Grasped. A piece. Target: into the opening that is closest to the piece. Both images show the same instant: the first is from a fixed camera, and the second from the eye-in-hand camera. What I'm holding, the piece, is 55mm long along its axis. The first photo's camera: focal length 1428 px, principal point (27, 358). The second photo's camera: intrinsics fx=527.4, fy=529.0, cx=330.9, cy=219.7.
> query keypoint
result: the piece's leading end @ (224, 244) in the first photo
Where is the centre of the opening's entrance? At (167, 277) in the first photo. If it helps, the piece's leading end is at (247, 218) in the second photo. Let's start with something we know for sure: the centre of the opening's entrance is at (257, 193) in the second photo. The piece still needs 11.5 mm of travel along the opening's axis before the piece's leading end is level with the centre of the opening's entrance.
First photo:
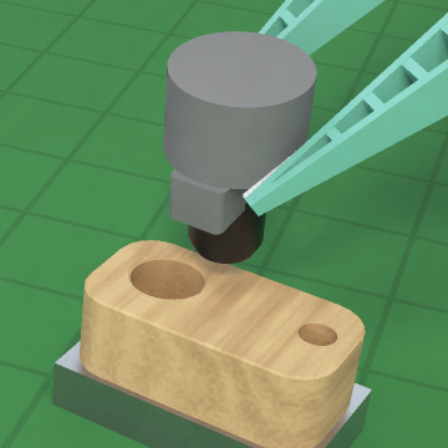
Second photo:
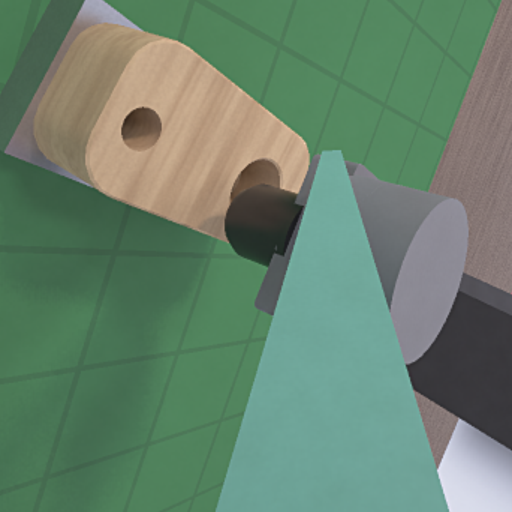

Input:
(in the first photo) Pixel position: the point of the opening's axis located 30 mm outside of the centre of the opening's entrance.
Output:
(178, 183)
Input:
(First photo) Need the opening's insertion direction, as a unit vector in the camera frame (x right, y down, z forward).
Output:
[-0.04, 0.81, 0.59]
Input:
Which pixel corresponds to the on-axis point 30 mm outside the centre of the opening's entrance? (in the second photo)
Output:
(333, 229)
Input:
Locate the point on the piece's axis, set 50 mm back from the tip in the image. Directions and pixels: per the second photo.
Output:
(410, 274)
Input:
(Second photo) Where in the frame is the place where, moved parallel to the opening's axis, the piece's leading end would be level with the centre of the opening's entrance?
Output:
(219, 203)
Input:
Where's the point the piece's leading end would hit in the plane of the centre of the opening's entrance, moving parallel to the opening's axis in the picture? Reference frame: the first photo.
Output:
(219, 279)
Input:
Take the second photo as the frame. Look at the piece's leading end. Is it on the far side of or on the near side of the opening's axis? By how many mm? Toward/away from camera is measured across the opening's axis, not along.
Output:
near side, 12 mm
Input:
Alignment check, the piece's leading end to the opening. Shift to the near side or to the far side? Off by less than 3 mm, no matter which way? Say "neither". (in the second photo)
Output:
far side
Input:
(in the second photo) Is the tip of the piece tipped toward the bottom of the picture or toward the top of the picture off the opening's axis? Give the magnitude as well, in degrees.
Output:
down, 6 degrees
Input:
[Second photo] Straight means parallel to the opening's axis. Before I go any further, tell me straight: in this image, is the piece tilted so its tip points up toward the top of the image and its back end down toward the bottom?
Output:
No
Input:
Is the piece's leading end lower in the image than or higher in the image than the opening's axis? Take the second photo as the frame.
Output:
lower
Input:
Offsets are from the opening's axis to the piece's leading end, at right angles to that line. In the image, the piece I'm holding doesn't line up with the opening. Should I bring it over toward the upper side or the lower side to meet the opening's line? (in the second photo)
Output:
upper
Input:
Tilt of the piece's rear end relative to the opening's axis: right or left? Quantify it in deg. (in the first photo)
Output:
left, 2 degrees
